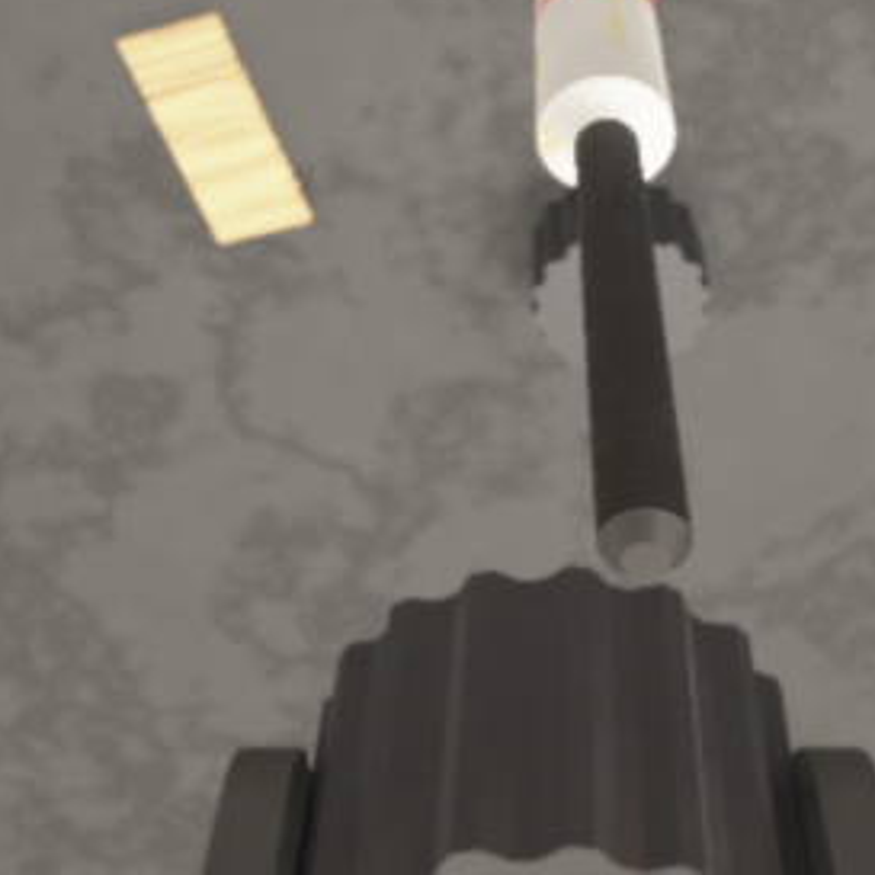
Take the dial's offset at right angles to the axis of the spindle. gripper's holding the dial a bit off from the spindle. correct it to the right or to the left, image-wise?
to the right

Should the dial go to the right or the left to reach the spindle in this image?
The right

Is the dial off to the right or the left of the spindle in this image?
The left

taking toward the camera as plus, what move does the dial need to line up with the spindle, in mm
-6 mm
